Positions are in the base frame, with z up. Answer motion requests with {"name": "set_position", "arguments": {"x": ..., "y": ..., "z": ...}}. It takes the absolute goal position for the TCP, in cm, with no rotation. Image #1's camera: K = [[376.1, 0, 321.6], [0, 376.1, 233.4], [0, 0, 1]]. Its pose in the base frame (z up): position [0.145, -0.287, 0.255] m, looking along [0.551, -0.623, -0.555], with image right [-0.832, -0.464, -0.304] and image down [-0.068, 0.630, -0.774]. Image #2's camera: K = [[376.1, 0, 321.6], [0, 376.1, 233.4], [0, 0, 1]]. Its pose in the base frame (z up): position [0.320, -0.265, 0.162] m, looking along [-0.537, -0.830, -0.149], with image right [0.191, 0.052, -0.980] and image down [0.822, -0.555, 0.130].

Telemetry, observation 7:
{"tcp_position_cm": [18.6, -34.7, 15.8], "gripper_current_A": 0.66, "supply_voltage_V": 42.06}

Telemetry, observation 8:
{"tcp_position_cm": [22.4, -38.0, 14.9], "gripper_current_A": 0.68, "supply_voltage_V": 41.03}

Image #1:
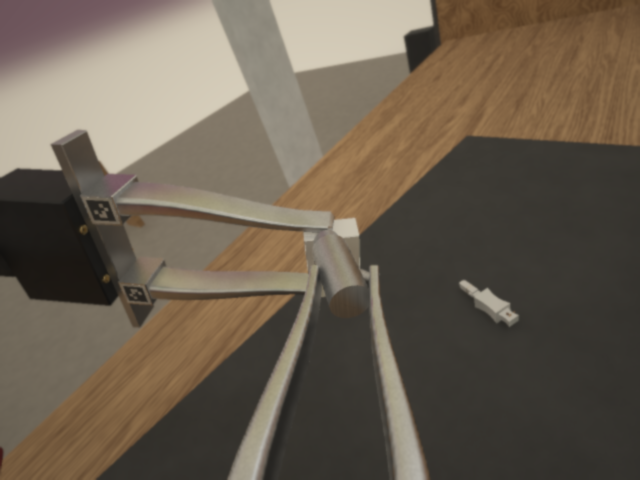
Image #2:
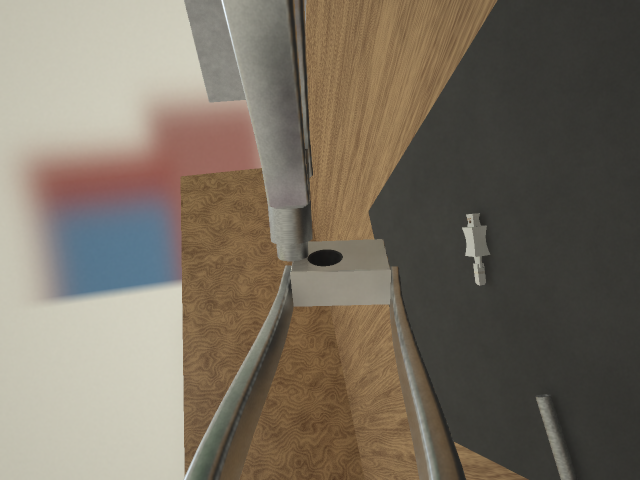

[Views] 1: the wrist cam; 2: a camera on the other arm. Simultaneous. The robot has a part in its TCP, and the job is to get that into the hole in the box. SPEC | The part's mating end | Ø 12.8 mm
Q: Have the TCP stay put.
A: {"name": "set_position", "arguments": {"x": 22.4, "y": -38.0, "z": 14.9}}

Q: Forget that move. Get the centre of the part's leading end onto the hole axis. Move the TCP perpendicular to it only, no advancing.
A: {"name": "set_position", "arguments": {"x": 22.6, "y": -37.9, "z": 13.6}}

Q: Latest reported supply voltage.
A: 41.03 V

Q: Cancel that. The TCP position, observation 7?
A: [18.6, -34.7, 15.8]
